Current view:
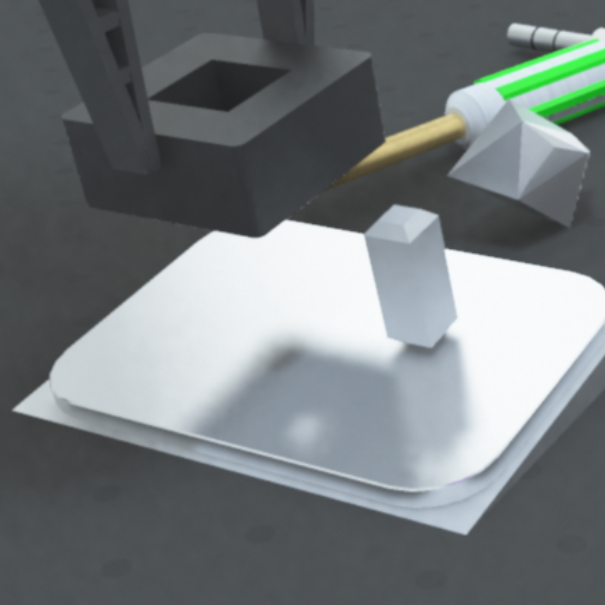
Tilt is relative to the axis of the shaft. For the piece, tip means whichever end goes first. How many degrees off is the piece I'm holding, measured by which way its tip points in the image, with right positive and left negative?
-2°
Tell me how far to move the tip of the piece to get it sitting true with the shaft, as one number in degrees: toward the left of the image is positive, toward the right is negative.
-2°
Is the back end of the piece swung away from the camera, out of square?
Yes
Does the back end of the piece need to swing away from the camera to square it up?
No
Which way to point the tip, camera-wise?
Away from the camera.
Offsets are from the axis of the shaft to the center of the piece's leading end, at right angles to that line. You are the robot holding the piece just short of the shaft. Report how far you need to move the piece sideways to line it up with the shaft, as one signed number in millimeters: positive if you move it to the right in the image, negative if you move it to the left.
+24.4 mm
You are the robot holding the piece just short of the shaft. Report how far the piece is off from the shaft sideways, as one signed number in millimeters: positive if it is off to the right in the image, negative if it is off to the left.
-24.4 mm
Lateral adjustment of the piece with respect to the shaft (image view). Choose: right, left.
Right
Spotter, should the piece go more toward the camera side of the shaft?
Yes
